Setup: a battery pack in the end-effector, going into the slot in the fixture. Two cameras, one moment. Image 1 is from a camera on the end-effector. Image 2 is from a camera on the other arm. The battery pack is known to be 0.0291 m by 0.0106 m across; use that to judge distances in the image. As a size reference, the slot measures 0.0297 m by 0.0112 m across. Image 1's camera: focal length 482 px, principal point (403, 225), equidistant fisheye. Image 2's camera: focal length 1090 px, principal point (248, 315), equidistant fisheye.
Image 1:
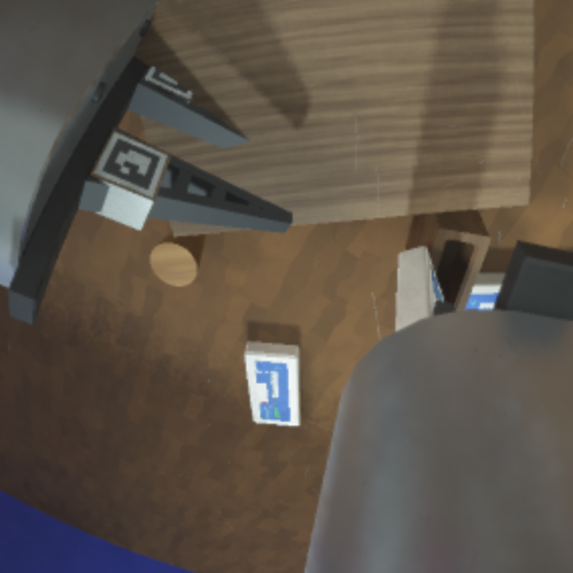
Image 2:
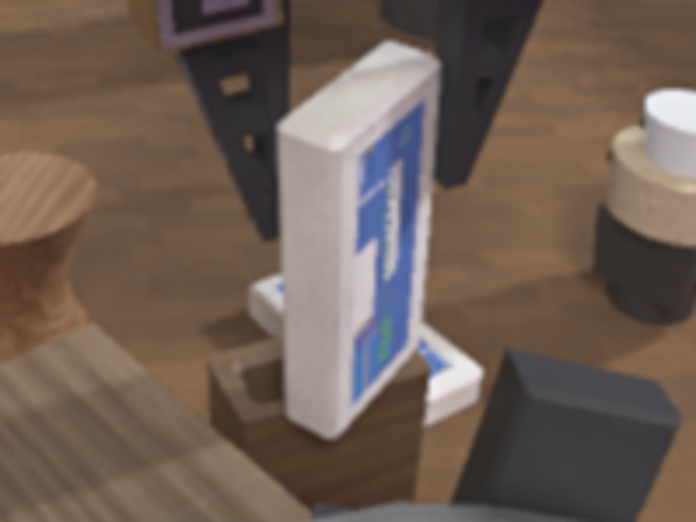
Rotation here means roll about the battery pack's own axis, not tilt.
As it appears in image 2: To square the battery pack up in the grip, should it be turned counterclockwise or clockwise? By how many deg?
Clockwise, 30°
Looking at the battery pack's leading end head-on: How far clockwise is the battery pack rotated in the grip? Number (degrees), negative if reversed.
30
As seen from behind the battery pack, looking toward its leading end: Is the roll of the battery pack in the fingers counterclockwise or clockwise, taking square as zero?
Counterclockwise
